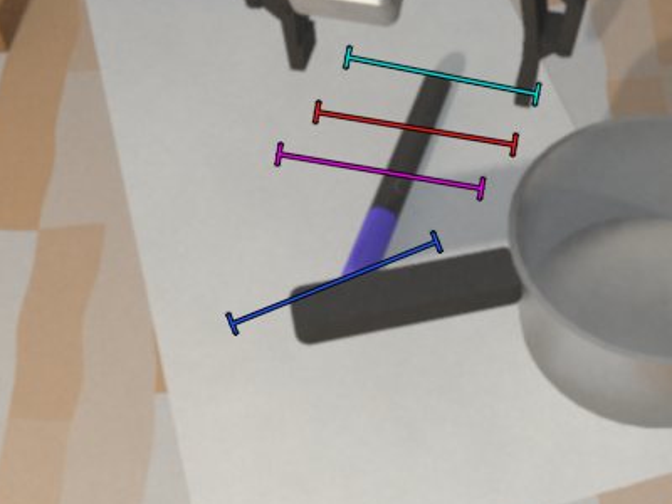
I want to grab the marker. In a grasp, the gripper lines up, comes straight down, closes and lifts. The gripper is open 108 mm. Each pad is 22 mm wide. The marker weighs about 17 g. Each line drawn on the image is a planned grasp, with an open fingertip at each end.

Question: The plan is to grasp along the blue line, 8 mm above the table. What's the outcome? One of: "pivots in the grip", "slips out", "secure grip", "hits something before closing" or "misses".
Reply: slips out
